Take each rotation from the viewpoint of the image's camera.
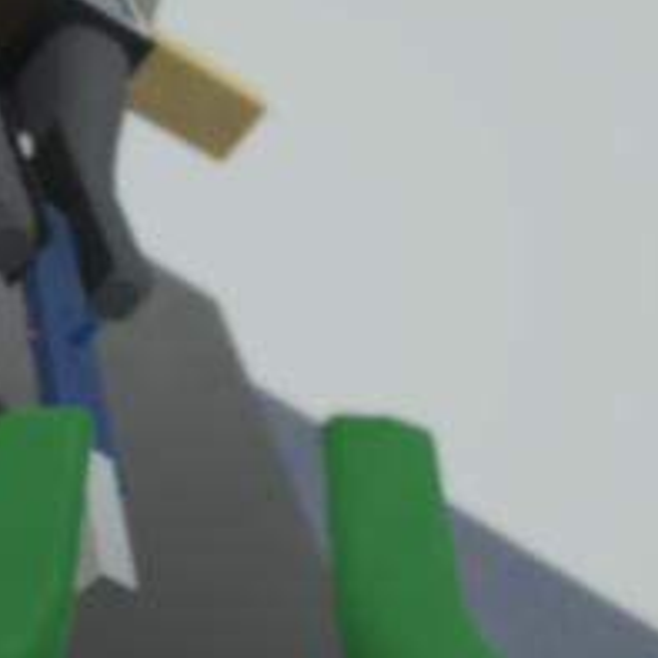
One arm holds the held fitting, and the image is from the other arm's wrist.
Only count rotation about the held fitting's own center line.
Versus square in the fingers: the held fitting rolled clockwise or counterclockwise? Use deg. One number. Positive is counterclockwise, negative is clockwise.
-5
